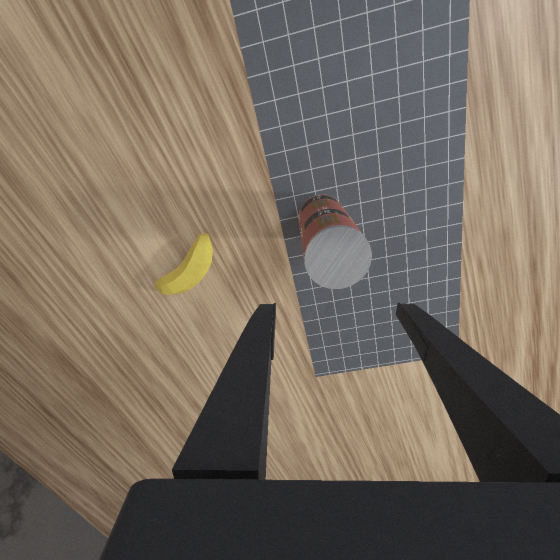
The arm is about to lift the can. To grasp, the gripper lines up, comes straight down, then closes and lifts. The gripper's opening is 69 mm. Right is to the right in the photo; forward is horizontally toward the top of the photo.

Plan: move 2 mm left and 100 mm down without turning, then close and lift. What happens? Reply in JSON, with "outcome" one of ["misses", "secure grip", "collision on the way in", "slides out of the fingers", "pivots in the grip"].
{"outcome": "collision on the way in"}

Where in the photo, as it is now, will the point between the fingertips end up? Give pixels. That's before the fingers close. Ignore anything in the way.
[316, 248]

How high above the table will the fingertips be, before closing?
109 mm

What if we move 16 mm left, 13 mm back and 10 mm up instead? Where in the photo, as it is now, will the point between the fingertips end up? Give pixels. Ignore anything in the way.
[308, 337]

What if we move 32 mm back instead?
[331, 353]
